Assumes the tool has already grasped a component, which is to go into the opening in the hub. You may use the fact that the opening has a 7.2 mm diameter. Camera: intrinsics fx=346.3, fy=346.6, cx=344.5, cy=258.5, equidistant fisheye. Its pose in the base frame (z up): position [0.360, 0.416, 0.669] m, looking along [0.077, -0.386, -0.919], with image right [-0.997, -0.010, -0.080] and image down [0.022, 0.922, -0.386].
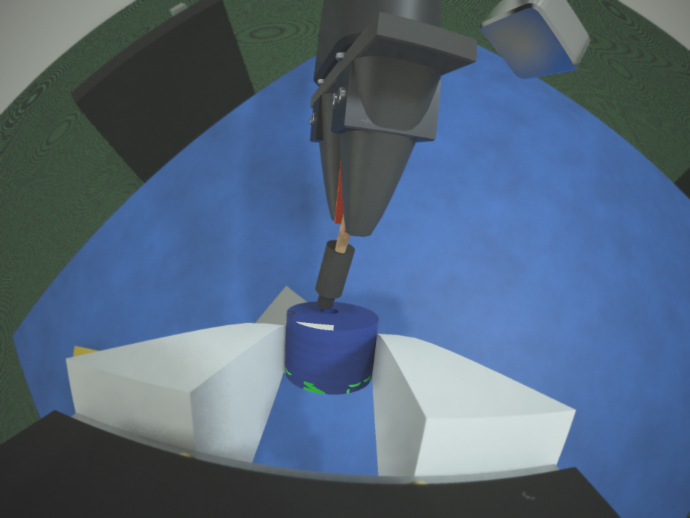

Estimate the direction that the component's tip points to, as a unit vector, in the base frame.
[0.30, 0.65, -0.70]
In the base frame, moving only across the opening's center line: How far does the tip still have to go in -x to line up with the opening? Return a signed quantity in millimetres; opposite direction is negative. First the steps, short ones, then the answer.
Move right ≈ 2.0 mm, along [-0.99, 0.04, -0.15]
Move away from the camera ≈ 3.1 mm, along [0.10, -0.52, -0.85]
x: 2.0 × -0.99 + 3.1 × 0.1 = -1.7 mm
Final answer: 1.7
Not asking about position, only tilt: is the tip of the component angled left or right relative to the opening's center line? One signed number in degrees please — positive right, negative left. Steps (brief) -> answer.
Tip at (324, 304)
20 mm back along its center line: (337, 259)
If it were straight, that would be at (328, 253)
The difference has a component of 9.3 px right
At about 2.72 px/mm, that's 9.3 / 2.72 = 3.4 mm
Its tail end leans asin(3.4 / 20) = 10° that way, so its tip points left
Final answer: -10
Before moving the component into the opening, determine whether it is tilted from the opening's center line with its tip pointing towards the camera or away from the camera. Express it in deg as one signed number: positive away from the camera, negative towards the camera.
17
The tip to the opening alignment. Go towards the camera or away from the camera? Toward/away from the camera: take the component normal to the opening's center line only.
Away
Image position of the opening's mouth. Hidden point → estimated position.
(329, 311)
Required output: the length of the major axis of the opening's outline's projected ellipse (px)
18
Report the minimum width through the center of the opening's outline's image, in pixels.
5
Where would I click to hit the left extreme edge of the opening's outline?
(320, 310)
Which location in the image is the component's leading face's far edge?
(325, 300)
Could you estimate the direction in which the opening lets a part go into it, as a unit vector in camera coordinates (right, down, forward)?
[-0.08, 0.99, 0.15]
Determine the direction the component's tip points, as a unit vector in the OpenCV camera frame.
[-0.25, 0.87, 0.41]
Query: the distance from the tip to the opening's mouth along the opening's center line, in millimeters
3.3
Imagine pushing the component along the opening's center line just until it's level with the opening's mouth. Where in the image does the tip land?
(324, 313)
